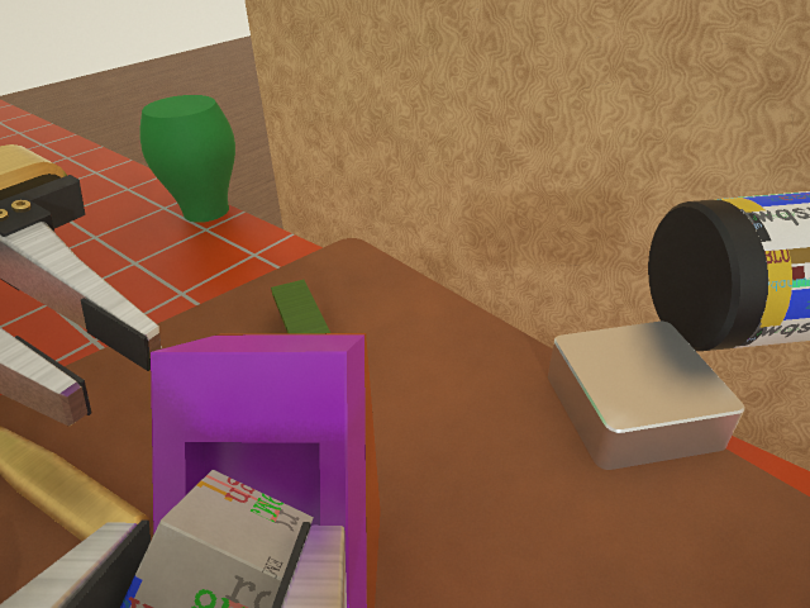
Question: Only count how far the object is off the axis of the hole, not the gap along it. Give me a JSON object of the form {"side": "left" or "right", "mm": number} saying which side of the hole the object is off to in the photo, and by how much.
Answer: {"side": "right", "mm": 1.5}
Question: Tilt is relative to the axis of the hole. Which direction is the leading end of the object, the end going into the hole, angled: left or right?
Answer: left
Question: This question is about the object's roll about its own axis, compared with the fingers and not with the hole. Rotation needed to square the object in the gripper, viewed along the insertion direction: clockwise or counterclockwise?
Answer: Counterclockwise
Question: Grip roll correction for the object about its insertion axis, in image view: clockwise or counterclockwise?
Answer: counterclockwise
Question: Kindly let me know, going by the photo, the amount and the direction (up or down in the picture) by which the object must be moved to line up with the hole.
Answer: Up, 0.6 mm
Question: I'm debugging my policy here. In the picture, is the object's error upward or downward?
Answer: Downward
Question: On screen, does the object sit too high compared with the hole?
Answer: No
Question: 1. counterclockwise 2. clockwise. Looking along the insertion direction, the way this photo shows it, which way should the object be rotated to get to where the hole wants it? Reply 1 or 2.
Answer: 1
